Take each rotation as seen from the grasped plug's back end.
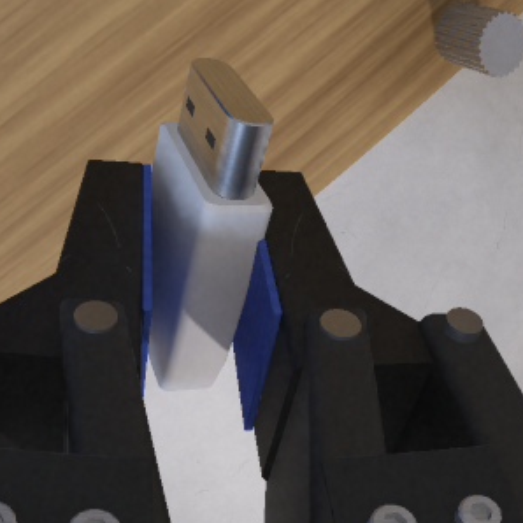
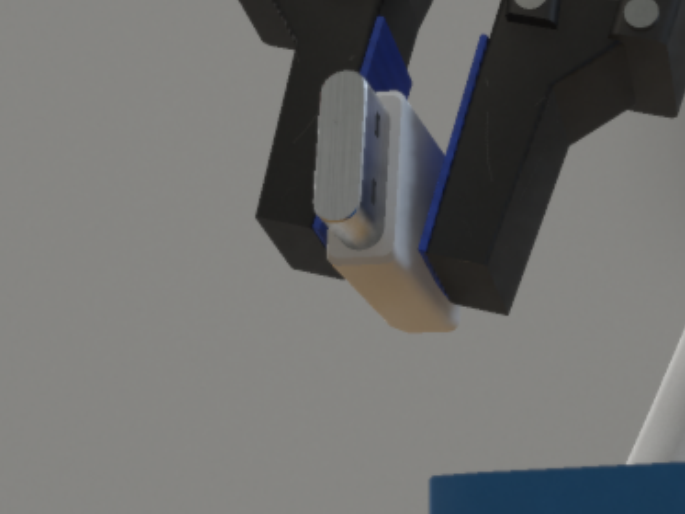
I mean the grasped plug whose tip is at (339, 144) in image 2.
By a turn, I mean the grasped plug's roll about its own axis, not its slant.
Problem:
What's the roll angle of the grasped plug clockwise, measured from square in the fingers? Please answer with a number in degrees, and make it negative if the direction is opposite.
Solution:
+13
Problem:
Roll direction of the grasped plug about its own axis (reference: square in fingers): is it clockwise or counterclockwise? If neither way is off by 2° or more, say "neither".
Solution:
clockwise
